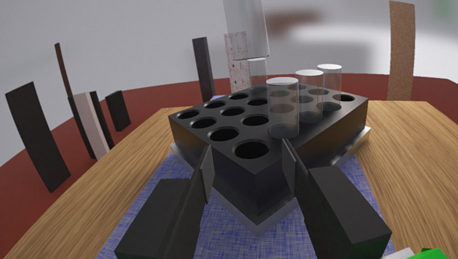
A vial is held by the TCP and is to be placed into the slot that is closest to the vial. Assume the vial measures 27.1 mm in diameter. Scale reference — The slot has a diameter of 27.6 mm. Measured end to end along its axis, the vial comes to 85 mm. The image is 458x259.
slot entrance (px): (251, 148)
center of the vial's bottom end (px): (251, 58)
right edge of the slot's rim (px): (267, 146)
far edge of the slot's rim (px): (250, 139)
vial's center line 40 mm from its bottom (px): (242, 4)
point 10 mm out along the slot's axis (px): (249, 137)
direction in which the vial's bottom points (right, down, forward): [0.15, 0.93, 0.33]
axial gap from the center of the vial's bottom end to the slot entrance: 70.6 mm
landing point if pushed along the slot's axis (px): (259, 144)
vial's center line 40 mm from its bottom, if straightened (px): (244, 3)
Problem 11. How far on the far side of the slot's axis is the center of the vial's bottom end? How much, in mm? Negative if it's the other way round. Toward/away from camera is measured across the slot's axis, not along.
4.2
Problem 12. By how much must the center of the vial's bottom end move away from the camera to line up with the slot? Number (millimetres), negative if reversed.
-4.2
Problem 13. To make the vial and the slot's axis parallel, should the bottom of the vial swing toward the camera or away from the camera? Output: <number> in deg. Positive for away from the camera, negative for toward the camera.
6
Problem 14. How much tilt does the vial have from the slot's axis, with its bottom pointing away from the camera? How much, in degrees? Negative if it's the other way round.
-6
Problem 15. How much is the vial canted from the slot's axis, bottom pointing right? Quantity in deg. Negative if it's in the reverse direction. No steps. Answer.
1
